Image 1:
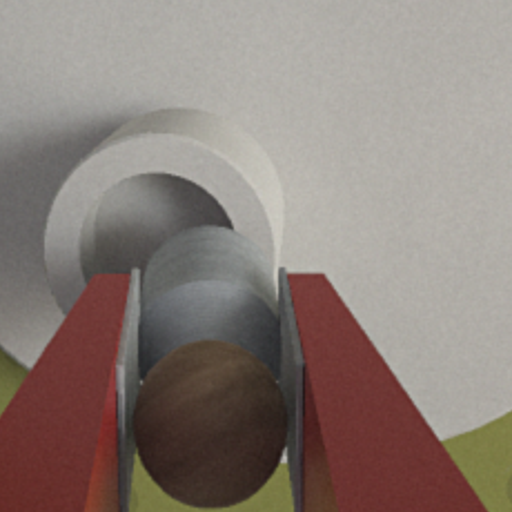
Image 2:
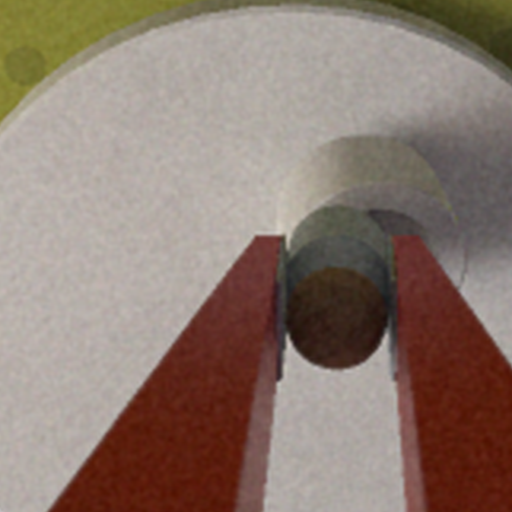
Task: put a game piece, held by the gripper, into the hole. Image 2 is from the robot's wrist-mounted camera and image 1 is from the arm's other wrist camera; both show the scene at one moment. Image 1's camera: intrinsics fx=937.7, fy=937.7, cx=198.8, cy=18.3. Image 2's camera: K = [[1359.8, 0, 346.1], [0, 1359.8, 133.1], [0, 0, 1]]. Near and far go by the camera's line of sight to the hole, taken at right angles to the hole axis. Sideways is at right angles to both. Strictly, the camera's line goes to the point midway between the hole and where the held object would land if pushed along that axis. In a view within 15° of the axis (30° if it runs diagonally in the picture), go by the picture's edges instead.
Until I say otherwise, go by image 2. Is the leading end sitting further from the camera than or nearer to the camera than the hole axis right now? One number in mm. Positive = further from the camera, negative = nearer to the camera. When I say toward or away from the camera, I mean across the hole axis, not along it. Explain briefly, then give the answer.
Image 2: leading end at (337, 252), hole at (376, 266)
Image 1: leading end at (208, 286), hole at (157, 252)
Let g be the gap along the axis, d the offset away from image 2's camera, and s the offset to the right in image 2
s ≈ -4.7 mm
In image 2 it looks -3.5 mm out along the axis: 0.46 g + 0.89 d + 0.02 s = -3.5
In image 1 it looks 0.4 mm out along the axis: 0.34 g - 0.69 d + 0.64 s = 0.4
Solving: g = 1.1 mm, d = -4.4 mm
So: -4.4

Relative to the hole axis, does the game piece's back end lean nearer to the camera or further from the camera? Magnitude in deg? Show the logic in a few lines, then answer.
Leading end at (337, 252)
30 mm back along its center line: (336, 336)
If it were straight, that would be at (365, 361)
The difference has a component of 30.7 px nearer to the camera
At about 7.33 px/mm, that's 30.7 / 7.33 = 4.2 mm
Its back end leans asin(4.2 / 30) = 8° that way, so its leading end points further from the camera
So: nearer, 8°

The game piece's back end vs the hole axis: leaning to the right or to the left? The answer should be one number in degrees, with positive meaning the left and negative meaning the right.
5
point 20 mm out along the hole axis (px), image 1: (120, 322)
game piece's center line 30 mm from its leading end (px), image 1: (210, 466)
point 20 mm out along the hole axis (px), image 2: (397, 335)
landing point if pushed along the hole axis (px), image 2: (336, 248)
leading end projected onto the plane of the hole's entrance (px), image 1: (210, 282)

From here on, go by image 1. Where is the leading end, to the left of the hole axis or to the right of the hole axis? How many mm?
right, 6.4 mm

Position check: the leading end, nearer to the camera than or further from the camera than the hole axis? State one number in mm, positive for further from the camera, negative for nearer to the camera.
0.6

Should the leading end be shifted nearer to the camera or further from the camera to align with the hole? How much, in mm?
nearer, 0.6 mm

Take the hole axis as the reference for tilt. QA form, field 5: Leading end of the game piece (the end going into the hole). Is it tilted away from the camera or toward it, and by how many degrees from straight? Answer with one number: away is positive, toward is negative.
-3°
